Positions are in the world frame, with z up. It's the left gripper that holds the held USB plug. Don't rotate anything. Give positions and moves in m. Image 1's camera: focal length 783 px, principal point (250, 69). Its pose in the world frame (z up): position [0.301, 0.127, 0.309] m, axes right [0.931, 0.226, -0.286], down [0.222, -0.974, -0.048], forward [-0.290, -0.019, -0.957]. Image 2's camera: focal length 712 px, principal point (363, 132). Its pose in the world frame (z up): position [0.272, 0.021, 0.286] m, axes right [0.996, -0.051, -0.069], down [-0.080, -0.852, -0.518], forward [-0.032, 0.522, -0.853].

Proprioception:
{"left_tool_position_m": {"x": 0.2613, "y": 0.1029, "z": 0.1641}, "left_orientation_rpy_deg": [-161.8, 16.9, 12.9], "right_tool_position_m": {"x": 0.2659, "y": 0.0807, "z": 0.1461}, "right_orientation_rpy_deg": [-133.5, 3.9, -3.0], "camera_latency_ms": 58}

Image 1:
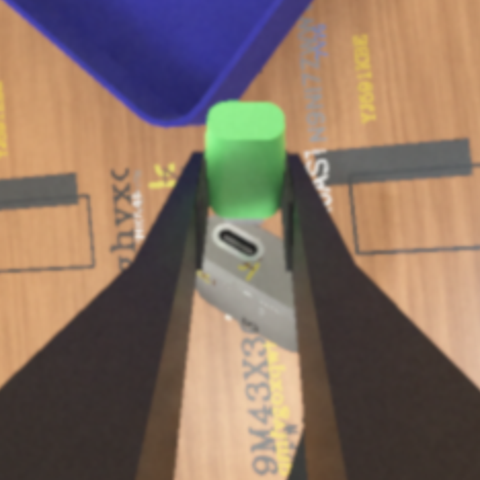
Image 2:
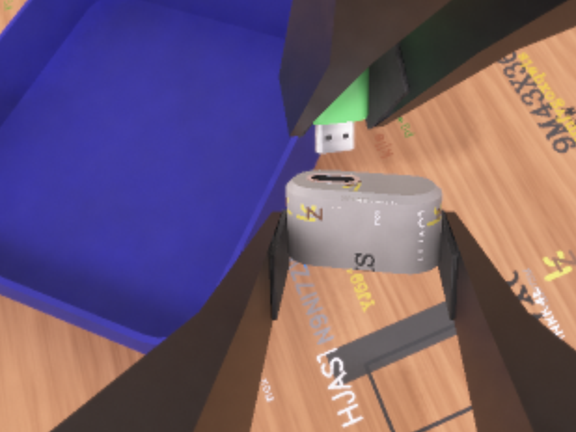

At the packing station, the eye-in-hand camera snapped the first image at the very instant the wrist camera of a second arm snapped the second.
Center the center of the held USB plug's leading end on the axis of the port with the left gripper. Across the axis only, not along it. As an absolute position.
{"x": 0.2609, "y": 0.1011, "z": 0.1658}
